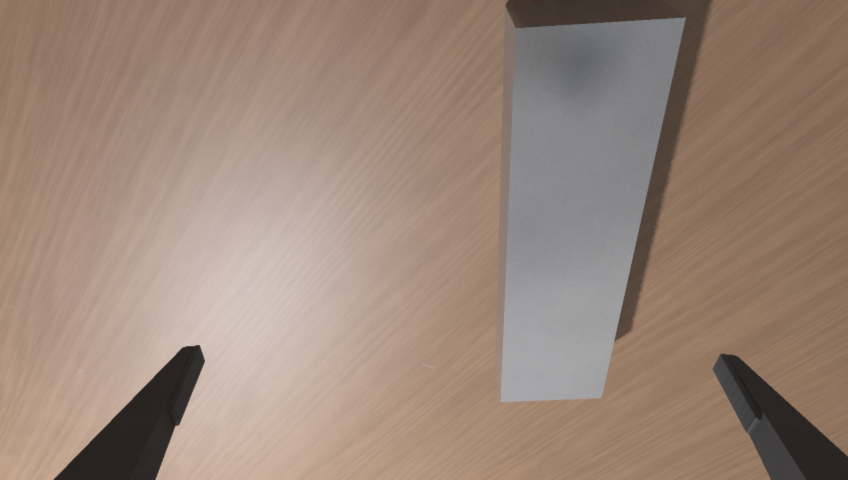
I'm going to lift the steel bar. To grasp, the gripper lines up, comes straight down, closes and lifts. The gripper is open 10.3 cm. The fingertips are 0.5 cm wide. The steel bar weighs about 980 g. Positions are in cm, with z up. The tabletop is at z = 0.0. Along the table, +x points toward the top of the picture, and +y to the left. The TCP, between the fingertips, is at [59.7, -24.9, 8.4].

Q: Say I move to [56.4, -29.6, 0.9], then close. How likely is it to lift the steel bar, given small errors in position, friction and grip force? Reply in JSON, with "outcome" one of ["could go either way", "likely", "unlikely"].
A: {"outcome": "likely"}

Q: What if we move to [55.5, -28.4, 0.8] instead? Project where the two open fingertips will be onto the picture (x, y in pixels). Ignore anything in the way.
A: [399, 266] and [686, 271]

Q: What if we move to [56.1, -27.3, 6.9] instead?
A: [347, 398] and [736, 404]

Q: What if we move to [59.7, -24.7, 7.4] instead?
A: [207, 315] and [685, 324]
